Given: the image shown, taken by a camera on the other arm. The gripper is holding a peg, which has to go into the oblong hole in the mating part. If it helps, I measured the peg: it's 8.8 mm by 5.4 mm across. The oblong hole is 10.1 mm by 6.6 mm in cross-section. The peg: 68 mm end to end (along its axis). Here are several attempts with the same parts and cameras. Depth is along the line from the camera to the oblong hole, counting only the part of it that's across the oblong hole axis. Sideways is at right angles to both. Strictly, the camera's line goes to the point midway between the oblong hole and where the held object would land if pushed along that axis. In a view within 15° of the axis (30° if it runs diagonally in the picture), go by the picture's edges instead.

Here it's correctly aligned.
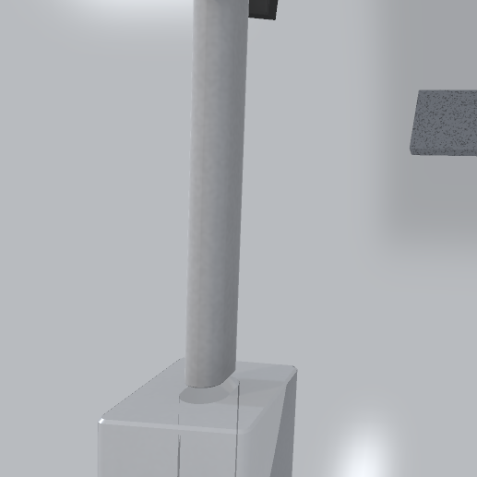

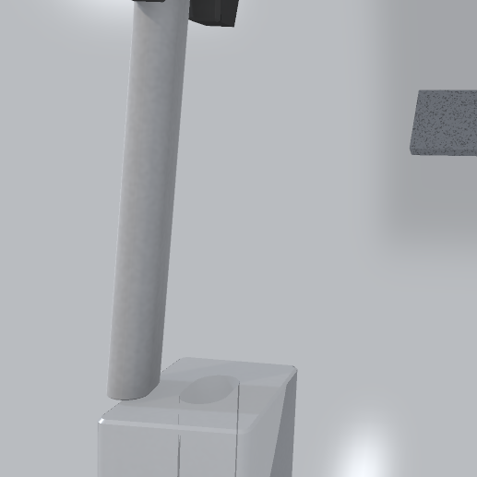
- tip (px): [133, 388]

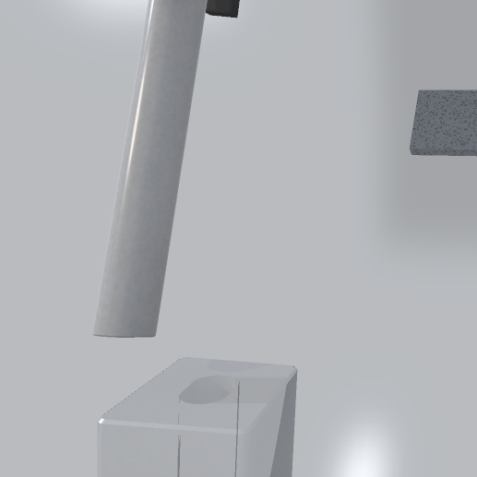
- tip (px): [124, 335]

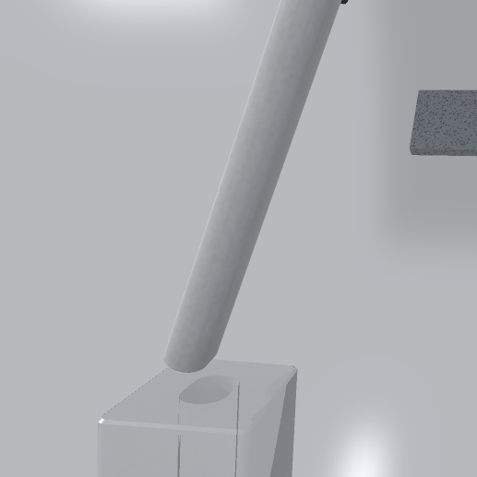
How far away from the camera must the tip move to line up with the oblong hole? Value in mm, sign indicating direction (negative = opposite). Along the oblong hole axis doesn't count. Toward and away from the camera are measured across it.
4
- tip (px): [190, 355]

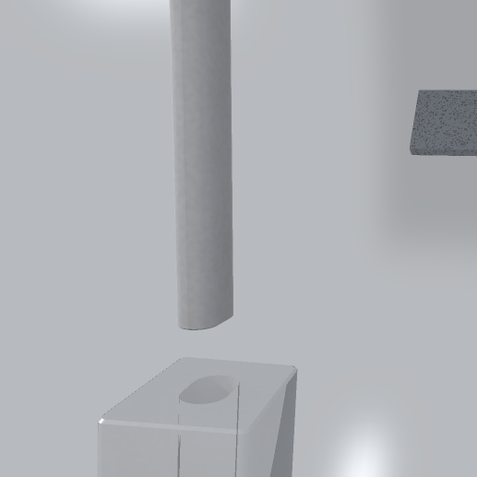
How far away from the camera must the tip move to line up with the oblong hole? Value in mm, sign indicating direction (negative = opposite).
2
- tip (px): [206, 320]
